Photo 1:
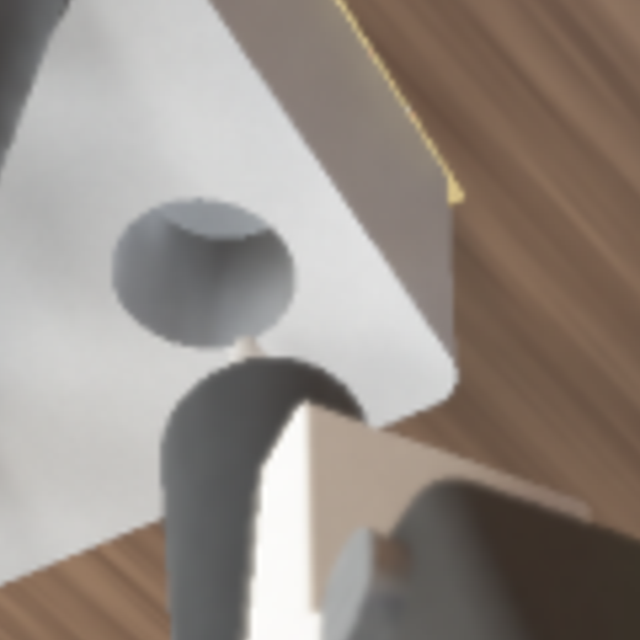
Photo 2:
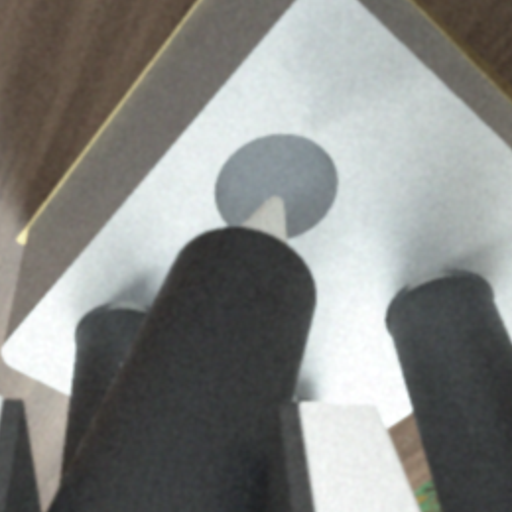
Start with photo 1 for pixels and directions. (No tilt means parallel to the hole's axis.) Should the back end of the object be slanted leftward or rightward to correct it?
It should be slanted leftward.
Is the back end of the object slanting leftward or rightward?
It slants rightward.
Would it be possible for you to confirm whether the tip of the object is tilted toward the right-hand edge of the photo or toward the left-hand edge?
It is tilted toward the left-hand edge.
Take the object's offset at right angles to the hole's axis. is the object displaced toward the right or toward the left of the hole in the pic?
toward the right
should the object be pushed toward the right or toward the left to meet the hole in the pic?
toward the left
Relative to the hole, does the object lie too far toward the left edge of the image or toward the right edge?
It lies too far toward the right edge.
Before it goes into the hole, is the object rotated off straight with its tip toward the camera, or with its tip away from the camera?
It's rotated with its tip away from the camera.
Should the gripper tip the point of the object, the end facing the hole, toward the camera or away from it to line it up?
Toward the camera
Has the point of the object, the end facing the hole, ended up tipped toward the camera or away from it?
Away from it
